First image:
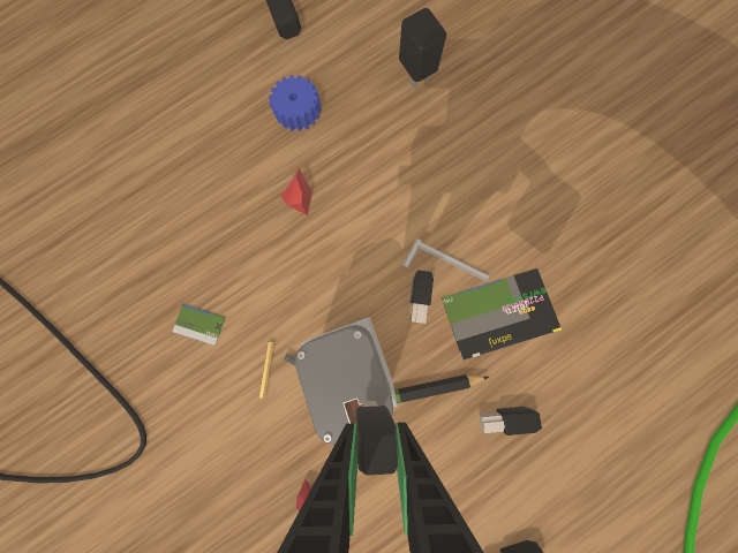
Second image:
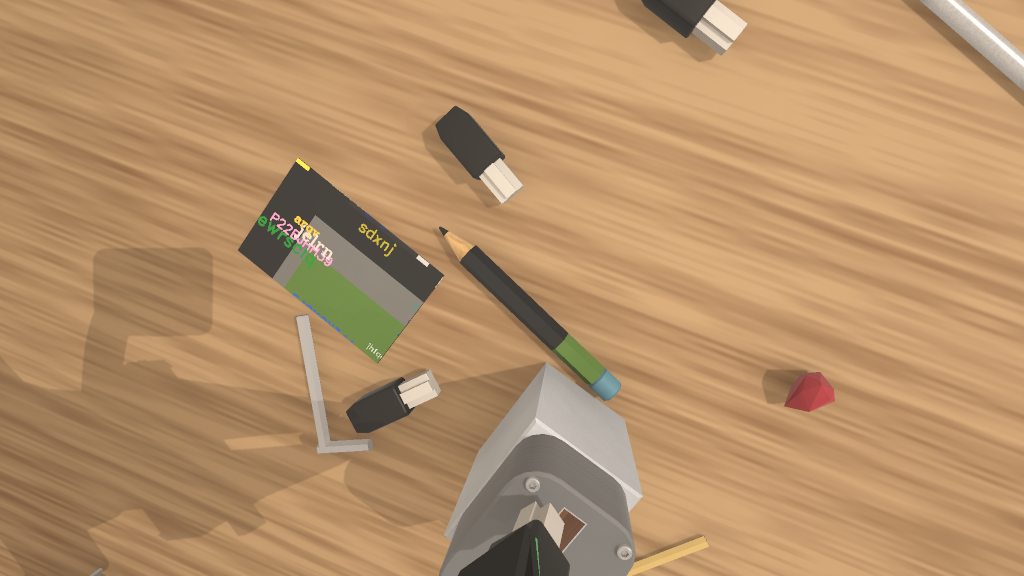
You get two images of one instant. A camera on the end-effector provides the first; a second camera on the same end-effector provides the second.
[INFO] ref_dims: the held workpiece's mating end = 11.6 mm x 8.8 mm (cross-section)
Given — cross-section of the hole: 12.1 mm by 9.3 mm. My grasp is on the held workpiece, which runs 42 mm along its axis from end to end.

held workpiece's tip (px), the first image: (369, 413)
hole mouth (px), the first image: (354, 413)
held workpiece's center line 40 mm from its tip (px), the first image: (378, 451)
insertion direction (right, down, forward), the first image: [0.03, 0.13, 0.99]
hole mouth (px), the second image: (561, 531)
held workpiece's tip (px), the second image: (540, 522)
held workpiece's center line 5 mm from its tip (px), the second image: (536, 532)
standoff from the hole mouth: 5 mm
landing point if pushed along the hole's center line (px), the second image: (541, 511)
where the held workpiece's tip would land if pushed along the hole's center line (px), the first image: (369, 409)
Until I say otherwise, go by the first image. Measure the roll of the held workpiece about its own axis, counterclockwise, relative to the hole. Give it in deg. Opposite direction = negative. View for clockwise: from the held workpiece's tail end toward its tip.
-18.4
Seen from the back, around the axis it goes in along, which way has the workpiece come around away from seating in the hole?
Clockwise
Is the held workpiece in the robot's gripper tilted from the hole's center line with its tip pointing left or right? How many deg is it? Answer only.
left, 5.9°
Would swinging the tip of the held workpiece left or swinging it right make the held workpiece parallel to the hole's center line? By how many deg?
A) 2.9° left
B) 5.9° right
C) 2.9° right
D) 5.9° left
B
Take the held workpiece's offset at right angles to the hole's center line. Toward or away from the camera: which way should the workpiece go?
Away from the camera
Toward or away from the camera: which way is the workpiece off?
Toward the camera
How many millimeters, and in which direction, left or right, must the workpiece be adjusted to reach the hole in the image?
8 mm, left
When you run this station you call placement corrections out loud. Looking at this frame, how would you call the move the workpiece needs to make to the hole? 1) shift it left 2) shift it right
1
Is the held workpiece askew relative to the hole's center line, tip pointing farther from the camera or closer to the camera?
farther
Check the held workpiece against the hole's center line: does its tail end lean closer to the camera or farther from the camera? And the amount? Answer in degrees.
closer, 3.3°
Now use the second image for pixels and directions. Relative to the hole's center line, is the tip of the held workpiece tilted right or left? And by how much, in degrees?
right, 5.7°
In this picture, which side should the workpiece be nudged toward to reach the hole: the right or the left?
It should be nudged toward the right.
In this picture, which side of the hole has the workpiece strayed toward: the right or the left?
It has strayed toward the left.
